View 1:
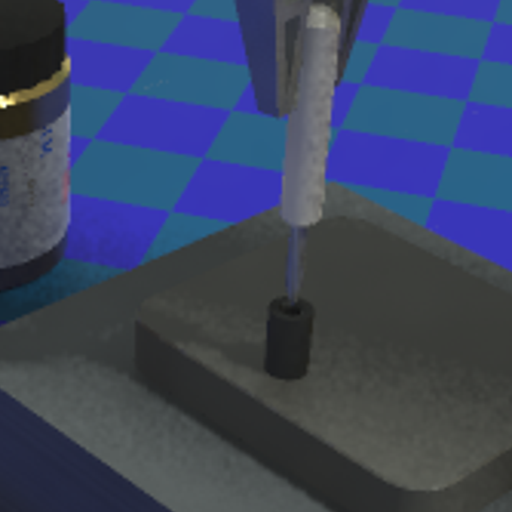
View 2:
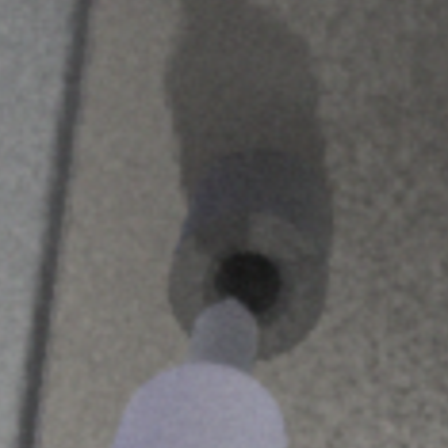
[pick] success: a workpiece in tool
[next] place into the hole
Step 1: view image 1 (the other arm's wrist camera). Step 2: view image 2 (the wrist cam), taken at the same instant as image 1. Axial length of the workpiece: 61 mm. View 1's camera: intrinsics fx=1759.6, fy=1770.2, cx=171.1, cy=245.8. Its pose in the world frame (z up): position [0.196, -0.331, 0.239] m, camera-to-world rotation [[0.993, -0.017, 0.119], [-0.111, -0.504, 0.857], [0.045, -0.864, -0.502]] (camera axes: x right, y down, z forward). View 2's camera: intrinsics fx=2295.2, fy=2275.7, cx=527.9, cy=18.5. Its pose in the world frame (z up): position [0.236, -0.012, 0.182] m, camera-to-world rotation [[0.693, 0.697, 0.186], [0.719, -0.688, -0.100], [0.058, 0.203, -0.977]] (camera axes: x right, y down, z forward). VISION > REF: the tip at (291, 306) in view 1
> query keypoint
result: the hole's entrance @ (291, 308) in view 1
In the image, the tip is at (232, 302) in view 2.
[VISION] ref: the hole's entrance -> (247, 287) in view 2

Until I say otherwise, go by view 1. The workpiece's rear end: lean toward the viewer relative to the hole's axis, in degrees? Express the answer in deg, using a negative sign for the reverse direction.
0
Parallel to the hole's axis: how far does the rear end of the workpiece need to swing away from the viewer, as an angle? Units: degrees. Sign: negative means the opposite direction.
0
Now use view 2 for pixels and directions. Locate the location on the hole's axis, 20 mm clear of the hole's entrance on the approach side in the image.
(221, 420)
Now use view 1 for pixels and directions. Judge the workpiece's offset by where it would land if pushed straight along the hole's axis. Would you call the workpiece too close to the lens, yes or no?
Yes
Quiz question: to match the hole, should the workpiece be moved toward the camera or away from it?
Away from it
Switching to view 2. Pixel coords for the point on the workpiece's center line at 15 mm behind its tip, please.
(211, 401)
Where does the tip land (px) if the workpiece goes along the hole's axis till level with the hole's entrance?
(233, 296)
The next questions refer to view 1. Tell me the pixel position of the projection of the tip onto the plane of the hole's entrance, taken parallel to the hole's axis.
(291, 311)
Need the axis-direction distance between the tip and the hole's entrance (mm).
1.1
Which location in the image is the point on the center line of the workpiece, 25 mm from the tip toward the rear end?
(302, 191)
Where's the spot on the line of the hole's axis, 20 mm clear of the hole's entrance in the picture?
(299, 218)
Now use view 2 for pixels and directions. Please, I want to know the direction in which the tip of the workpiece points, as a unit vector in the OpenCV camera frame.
[-0.06, -0.20, 0.98]
